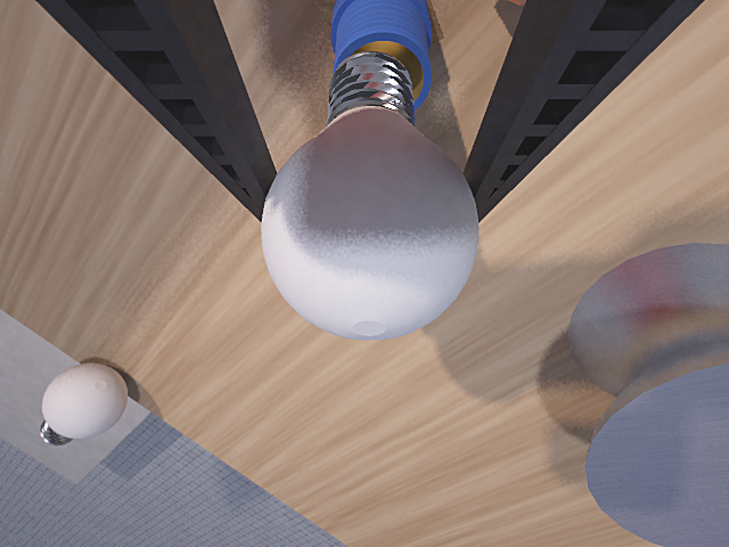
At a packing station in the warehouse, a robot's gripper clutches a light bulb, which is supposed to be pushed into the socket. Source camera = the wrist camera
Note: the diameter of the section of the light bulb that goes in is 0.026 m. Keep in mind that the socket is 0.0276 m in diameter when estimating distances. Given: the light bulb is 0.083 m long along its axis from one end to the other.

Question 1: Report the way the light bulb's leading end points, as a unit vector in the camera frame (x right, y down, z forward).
[0.01, -0.84, 0.55]

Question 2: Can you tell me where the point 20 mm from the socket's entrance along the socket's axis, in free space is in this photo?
(383, 118)

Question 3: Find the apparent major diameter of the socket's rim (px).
82

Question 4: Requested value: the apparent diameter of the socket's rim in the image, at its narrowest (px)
75

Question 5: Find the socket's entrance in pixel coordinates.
(382, 81)

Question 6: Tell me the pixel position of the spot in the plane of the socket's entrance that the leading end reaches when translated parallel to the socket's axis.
(371, 66)

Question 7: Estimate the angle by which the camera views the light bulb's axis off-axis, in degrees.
35.1

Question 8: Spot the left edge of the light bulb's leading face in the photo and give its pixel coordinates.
(333, 88)

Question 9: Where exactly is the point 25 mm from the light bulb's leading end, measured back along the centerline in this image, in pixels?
(370, 142)

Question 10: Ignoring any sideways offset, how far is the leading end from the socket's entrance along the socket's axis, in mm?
11.8 mm

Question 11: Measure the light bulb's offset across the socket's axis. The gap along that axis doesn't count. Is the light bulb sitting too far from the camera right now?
No

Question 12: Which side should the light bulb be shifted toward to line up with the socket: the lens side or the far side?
the far side

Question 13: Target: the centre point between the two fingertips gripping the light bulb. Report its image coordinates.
(370, 208)

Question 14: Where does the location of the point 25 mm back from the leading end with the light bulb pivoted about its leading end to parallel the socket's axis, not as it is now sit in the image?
(371, 140)

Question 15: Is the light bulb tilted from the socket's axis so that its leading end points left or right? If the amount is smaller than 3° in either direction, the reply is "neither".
neither

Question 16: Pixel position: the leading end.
(371, 87)

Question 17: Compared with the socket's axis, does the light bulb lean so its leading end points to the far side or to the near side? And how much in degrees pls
2.2° to the near side

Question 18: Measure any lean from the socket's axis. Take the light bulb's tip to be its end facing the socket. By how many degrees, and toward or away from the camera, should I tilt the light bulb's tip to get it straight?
2.2 degrees, away from the camera.
